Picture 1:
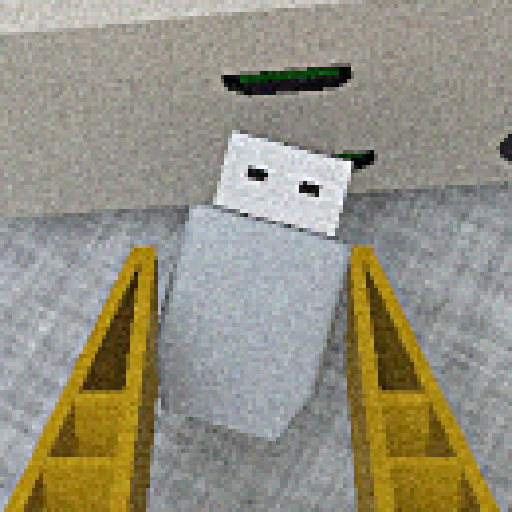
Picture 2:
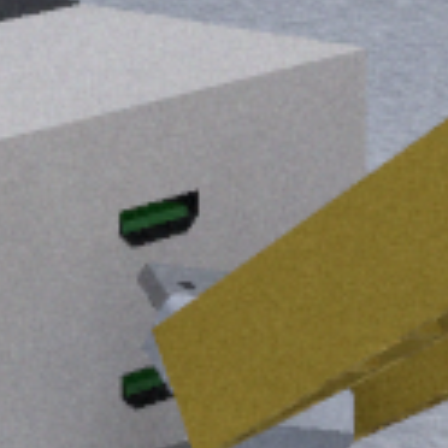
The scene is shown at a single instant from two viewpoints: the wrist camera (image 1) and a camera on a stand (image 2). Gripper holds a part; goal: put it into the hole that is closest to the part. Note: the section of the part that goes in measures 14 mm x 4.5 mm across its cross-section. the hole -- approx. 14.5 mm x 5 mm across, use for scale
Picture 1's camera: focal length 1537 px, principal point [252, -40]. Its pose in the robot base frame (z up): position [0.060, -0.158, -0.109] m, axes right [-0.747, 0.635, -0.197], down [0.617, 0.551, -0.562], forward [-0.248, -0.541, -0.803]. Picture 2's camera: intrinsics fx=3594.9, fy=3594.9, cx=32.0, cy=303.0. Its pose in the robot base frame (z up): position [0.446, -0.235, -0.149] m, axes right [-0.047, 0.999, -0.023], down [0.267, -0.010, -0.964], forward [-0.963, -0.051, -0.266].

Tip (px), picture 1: [293, 144]
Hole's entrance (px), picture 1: [288, 81]
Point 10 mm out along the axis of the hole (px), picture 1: [288, 160]
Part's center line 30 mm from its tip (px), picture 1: [225, 404]
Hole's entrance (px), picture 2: [159, 220]
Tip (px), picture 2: [184, 280]
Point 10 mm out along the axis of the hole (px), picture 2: [221, 233]
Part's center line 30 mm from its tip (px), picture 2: [293, 438]
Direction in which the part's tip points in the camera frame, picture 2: [-0.39, -0.61, 0.69]
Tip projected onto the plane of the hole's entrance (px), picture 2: [157, 274]
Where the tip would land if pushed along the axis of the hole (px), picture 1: [294, 110]

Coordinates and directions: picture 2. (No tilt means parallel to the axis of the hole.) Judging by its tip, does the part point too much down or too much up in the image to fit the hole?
up

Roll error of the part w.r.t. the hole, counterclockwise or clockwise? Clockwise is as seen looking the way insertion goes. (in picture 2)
Clockwise

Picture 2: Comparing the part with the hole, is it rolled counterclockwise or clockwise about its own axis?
Clockwise

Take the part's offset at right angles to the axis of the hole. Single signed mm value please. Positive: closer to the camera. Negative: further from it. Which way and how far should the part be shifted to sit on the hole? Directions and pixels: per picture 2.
1.7

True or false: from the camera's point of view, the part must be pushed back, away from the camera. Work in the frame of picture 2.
False

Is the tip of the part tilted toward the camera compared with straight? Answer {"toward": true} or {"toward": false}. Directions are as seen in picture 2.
{"toward": false}

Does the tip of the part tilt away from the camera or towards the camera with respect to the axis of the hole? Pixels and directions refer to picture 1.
Towards

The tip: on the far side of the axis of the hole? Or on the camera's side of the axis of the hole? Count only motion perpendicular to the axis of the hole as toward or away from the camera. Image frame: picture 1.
Far side

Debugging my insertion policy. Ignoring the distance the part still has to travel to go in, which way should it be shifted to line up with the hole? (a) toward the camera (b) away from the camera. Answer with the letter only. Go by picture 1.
a
